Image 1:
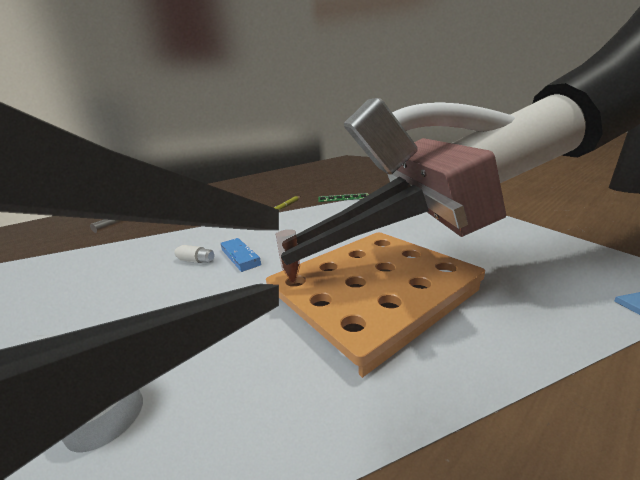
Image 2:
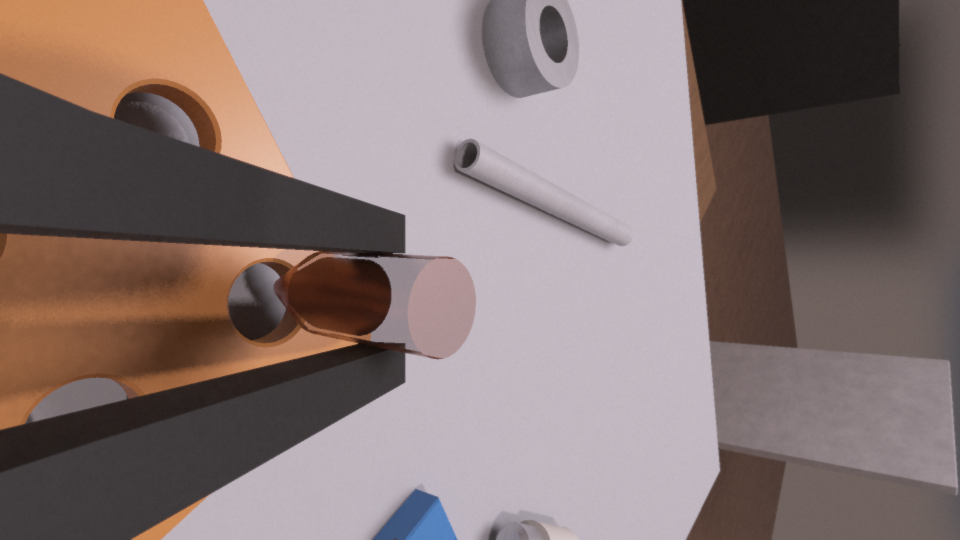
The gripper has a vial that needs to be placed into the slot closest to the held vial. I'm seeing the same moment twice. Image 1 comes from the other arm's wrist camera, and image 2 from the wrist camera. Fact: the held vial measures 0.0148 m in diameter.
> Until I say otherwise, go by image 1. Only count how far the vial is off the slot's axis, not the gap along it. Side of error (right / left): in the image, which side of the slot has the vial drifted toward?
Left
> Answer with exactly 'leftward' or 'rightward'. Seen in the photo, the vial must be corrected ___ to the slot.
rightward
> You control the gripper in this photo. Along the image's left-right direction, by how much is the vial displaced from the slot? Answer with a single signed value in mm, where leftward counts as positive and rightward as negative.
+1.9 mm
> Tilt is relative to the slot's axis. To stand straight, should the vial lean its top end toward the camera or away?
toward
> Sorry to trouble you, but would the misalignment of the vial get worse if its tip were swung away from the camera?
No
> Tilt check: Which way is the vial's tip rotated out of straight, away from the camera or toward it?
The tip is rotated 3° toward the camera.
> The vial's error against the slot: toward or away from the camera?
Toward
